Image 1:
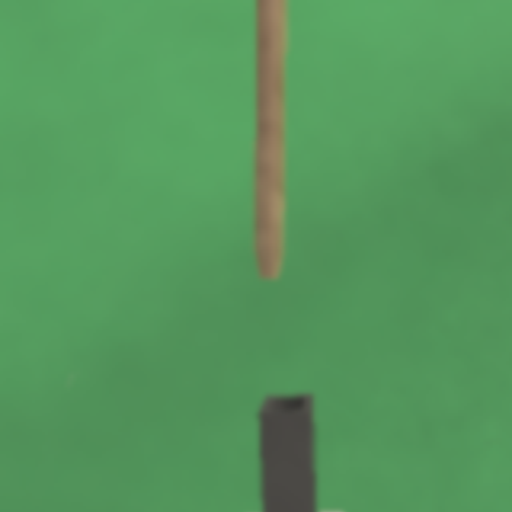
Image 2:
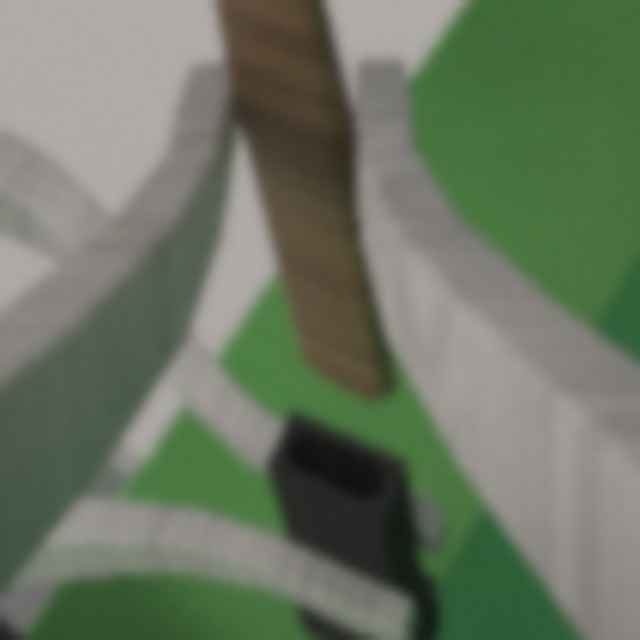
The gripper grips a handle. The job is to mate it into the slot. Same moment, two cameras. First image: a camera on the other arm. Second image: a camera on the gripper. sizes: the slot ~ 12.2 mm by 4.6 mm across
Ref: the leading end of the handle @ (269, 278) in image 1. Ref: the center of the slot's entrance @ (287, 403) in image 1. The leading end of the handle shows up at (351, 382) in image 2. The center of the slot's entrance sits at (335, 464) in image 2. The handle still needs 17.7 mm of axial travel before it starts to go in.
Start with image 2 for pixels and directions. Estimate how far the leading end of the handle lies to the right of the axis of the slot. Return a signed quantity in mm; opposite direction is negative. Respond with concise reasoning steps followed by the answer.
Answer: Leading end at (351, 382), slot at (335, 464)
Gap along the axis ≈ 17.7 mm
Pushed straight in, it lands at (365, 456)
Its miss has a component of 30.6 px to the right
Scale that way ≈ 8.84 px/mm
Offset = 30.6 / 8.84 = 3.5 mm
=> 3.5
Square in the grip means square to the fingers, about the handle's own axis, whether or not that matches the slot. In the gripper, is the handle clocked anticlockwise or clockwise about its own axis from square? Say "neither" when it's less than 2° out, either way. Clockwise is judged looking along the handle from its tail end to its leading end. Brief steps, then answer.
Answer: Across its leading end, its midline runs from (323, 369) to (379, 396)
Square in the fingers, that would run from (320, 384) to (382, 381)
So it's rolled about 28° clockwise
=> clockwise
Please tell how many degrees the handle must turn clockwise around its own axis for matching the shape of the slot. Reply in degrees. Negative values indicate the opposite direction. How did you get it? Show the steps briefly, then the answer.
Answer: Across its leading end, its midline runs from (323, 369) to (379, 396)
Matched to the slot, that would run from (323, 370) to (380, 395)
So it's rolled about 2° clockwise
=> -2
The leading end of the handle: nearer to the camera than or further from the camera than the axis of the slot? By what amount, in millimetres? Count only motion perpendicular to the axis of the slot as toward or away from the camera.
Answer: further, 0.1 mm
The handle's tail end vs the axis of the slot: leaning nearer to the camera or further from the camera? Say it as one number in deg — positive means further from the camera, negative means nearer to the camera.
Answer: -3
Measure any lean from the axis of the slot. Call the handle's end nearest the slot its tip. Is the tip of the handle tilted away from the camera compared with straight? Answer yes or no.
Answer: yes
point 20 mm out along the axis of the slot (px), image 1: (282, 261)
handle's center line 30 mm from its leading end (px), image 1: (271, 64)
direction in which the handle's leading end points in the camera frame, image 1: [-0.01, 1.00, 0.08]
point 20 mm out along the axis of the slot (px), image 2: (317, 380)
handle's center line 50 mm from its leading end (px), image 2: (295, 119)
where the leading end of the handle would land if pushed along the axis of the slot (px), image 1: (273, 400)
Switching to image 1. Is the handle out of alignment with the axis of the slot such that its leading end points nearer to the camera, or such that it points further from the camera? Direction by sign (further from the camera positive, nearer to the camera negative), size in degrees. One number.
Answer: -1
